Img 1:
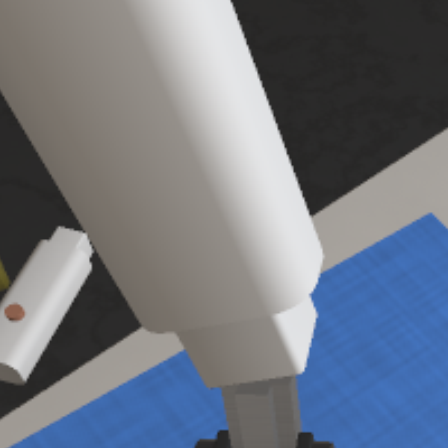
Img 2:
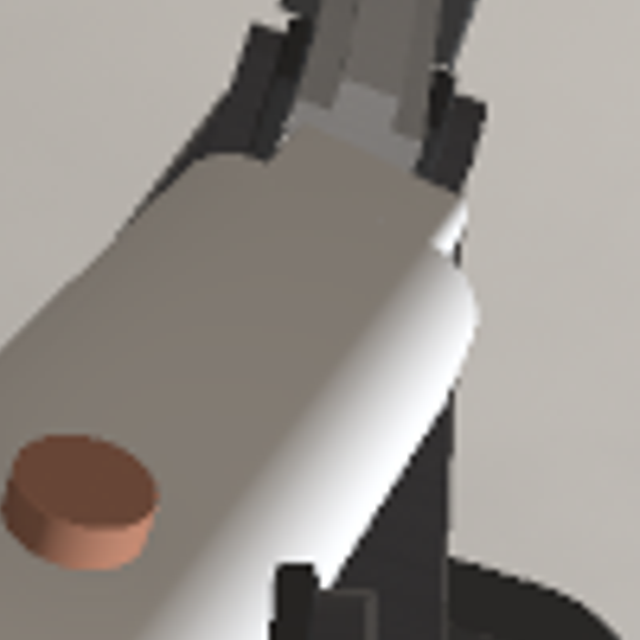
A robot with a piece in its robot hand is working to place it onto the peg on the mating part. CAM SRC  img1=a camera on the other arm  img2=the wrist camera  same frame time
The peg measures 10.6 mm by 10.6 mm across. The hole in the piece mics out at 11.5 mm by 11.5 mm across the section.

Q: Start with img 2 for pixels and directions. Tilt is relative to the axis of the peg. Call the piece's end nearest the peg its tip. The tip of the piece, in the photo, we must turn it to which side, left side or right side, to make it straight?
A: left
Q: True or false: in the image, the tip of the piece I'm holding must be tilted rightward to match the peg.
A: False
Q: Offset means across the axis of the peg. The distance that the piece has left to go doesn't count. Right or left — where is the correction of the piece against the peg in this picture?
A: Left
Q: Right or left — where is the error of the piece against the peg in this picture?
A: Right
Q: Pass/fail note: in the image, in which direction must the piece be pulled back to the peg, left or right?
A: Left
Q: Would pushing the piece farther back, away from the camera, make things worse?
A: Yes
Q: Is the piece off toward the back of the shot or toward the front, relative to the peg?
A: Toward the back
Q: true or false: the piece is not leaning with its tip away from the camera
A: true
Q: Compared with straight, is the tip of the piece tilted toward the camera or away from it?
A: The tip is tilted 5° toward the camera.
